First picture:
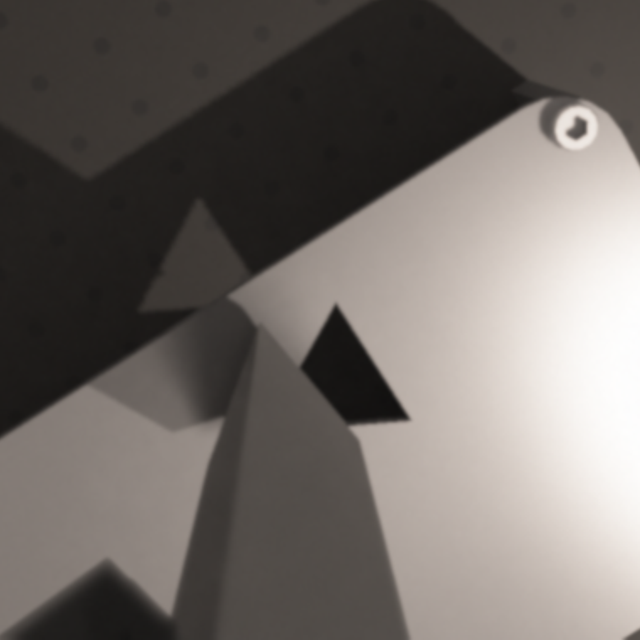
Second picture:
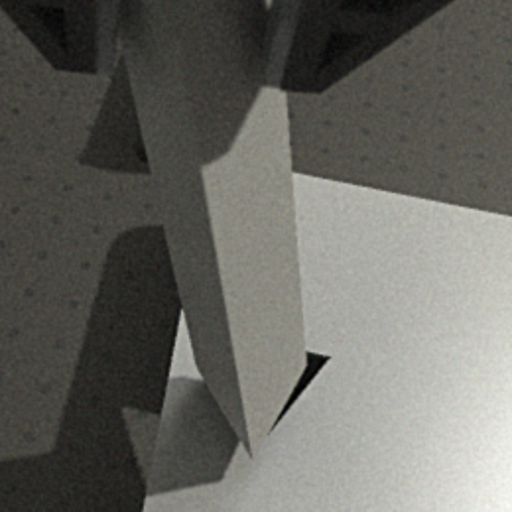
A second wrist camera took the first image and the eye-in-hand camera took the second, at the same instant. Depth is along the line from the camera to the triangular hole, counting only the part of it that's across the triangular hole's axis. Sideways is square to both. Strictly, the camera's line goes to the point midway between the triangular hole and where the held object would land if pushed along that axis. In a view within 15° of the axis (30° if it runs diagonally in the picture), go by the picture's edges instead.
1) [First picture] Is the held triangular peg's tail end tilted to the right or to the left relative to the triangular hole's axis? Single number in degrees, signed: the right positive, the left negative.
-4

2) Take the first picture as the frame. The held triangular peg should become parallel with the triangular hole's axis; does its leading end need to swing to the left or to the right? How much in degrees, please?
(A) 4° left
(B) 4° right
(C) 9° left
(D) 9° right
A

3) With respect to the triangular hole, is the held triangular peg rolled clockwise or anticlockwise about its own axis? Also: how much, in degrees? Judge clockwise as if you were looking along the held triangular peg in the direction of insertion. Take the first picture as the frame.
anticlockwise, 8°

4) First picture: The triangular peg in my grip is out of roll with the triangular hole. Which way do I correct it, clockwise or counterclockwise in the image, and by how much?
Clockwise, by 8°.

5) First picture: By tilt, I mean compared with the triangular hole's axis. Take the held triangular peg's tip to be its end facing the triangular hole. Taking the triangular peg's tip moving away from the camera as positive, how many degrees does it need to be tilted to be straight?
-13°

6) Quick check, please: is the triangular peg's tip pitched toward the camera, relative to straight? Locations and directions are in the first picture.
No
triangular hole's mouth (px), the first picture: (337, 386)
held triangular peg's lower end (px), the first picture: (275, 409)
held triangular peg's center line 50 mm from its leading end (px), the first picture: (270, 564)
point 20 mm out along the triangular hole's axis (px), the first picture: (370, 456)
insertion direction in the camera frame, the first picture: [-0.11, -0.22, 0.97]
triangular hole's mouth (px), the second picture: (274, 373)
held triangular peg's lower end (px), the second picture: (251, 396)
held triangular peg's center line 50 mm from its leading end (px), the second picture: (223, 224)
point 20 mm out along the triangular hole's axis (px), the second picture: (294, 316)
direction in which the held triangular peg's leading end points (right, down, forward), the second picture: [0.16, 0.74, 0.66]
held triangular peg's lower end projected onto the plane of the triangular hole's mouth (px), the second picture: (247, 408)
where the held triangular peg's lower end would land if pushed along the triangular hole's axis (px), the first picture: (271, 393)
